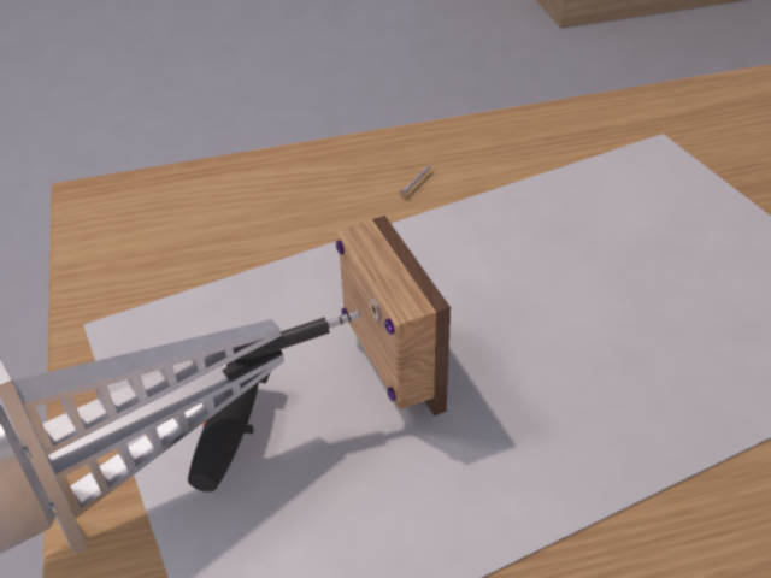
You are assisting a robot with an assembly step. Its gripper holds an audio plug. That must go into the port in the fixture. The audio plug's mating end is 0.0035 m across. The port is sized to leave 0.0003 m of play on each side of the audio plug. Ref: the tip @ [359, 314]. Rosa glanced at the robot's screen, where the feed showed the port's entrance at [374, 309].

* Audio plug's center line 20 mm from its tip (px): [313, 329]
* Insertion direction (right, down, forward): [0.91, -0.29, 0.28]
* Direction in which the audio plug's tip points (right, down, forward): [0.94, -0.31, 0.13]
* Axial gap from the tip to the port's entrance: 7 mm
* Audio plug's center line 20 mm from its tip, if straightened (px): [314, 328]
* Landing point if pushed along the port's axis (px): [373, 309]
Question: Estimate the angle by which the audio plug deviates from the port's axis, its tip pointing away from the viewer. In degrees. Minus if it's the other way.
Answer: -9
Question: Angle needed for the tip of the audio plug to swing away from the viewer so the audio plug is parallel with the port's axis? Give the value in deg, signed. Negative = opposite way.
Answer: 9
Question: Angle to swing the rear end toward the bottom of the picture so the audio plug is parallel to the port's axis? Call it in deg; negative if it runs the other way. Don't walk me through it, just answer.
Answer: -1
